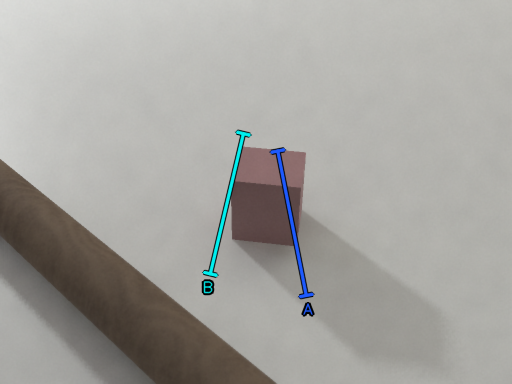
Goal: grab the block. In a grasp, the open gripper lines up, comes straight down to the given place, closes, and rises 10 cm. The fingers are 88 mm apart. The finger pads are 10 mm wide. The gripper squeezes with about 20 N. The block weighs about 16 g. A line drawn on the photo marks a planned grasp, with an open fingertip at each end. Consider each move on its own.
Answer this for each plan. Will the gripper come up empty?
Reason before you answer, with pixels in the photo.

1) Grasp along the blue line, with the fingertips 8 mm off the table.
Open fingertips: [277, 151] and [306, 295]
Way in: clear.
The fingers overlap it by 22 mm from their tips.
Width at the pads: 25 mm
Once gripped, the pads press on it about 5° from head-on.
Weight: about 16 g
Center of mass: [268, 196], 10 mm horizontally from the middle of where it's gripped
The pads can hold that.
Answer: No.

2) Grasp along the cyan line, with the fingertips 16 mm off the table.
Open fingertips: [210, 273] and [243, 133]
Way in: clear.
The fingers overlap it by 14 mm from their tips.
Width at the pads: 22 mm
Once gripped, the pads press on it head-on.
Weight: about 16 g
Center of mass: [268, 196], 13 mm horizontally from the middle of where it's gripped
The pads can hold that.
Answer: No.
